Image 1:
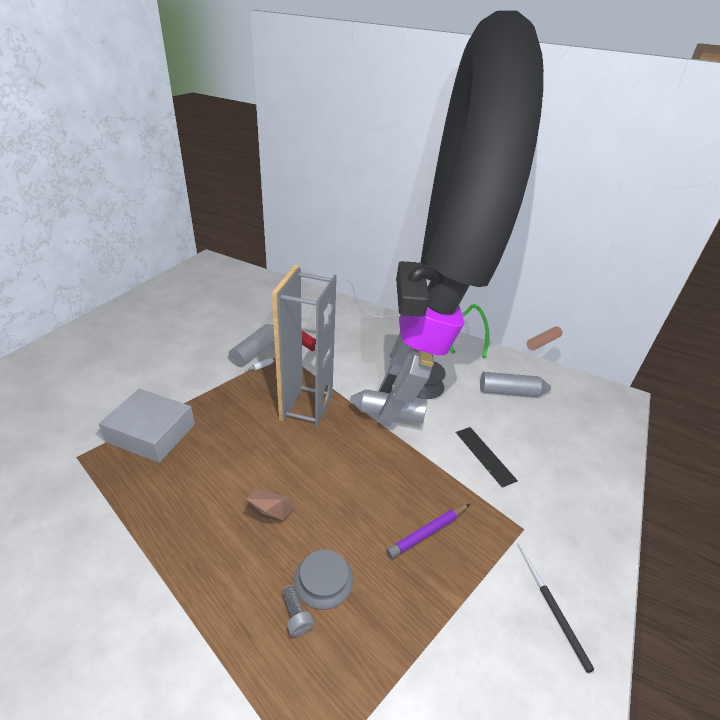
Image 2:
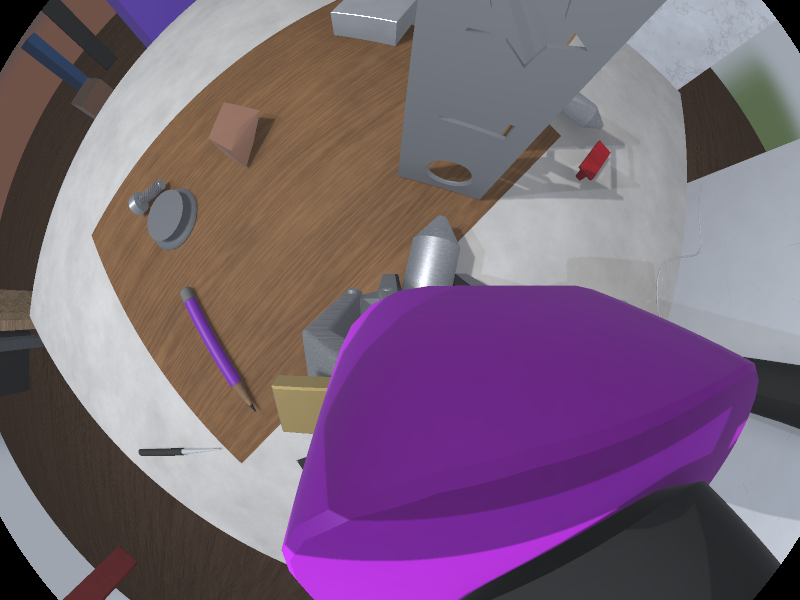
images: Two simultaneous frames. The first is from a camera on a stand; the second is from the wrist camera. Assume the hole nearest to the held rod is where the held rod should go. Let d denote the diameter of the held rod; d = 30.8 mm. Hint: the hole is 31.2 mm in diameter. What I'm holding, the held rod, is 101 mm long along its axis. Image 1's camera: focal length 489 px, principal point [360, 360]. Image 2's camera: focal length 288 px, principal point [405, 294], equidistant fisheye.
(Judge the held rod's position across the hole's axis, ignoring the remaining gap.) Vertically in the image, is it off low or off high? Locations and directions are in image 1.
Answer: High

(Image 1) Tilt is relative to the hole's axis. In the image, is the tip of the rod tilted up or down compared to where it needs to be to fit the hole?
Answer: down
